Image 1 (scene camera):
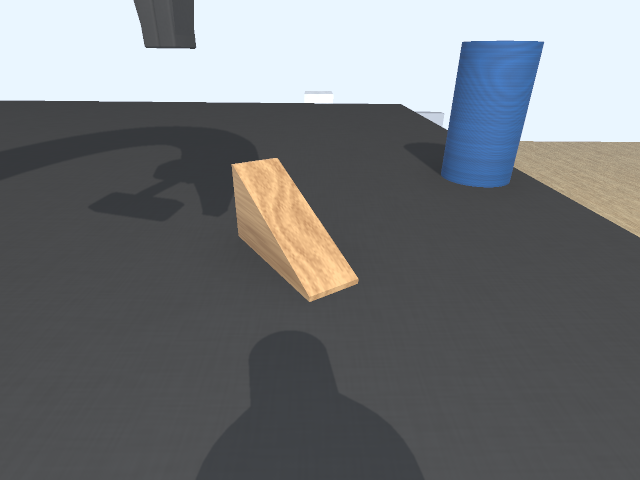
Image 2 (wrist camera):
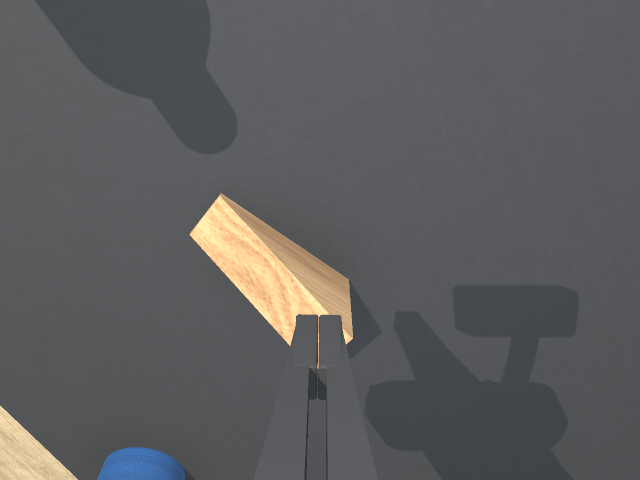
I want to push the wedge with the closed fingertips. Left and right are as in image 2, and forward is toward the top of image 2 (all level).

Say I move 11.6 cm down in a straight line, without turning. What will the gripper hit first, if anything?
The table
